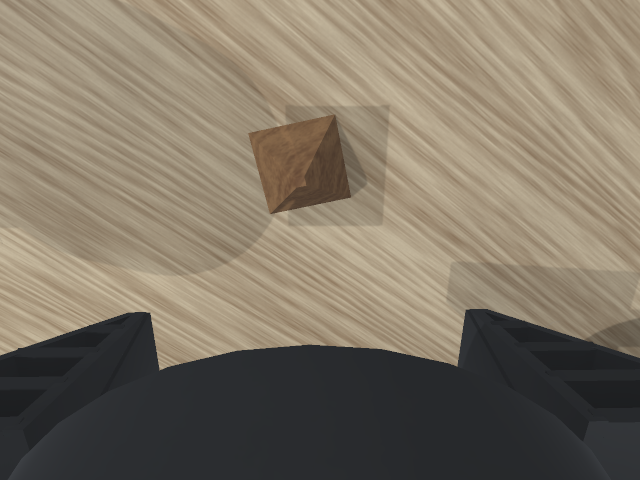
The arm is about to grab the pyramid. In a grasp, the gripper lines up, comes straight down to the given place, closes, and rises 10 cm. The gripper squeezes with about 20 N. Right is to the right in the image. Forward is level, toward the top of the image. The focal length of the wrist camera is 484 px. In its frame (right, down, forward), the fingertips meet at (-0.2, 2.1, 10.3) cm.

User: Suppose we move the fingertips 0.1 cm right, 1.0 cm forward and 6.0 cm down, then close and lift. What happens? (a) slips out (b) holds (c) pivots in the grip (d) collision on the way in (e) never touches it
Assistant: a

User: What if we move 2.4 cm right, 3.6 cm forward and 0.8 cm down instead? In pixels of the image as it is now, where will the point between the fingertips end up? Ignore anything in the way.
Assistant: (425, 162)

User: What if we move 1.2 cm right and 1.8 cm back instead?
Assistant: (361, 403)

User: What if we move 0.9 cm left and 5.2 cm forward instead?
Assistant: (251, 84)

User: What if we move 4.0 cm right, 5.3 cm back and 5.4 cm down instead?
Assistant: (420, 371)

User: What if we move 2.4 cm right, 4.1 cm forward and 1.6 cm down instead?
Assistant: (419, 130)

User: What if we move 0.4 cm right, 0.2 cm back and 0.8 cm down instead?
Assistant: (325, 327)

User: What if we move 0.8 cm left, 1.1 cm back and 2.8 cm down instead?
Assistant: (281, 312)
